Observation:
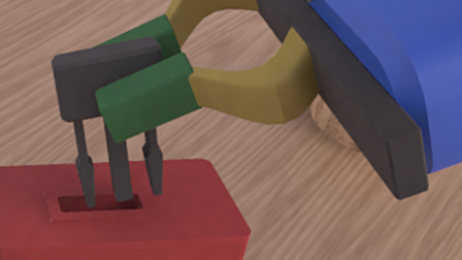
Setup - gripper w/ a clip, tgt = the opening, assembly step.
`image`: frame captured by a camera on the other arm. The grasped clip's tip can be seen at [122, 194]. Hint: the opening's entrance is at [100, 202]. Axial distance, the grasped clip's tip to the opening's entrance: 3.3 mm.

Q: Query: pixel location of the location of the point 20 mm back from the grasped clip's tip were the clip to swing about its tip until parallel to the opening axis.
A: [131, 136]

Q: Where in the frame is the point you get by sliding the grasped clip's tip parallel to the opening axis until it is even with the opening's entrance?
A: [121, 203]

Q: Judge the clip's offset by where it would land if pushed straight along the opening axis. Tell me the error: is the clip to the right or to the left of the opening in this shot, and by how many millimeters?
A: To the right, 6 millimeters

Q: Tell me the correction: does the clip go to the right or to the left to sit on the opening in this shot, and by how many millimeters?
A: To the left, 6 millimeters

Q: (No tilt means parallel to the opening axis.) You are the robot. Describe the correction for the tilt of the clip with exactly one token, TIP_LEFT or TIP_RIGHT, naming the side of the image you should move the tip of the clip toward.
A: TIP_LEFT

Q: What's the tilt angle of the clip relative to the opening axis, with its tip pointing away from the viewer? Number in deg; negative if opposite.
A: -3.9

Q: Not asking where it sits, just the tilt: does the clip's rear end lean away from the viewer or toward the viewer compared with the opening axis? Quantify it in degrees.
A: 3.9° away

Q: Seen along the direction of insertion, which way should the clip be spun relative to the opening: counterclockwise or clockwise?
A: It should be spun counterclockwise.

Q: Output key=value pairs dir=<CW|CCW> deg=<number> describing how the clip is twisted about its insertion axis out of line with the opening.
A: dir=CW deg=3.4

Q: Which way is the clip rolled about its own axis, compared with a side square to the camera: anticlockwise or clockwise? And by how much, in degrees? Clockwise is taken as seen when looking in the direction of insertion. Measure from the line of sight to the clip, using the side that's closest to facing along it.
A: 5.7° anticlockwise
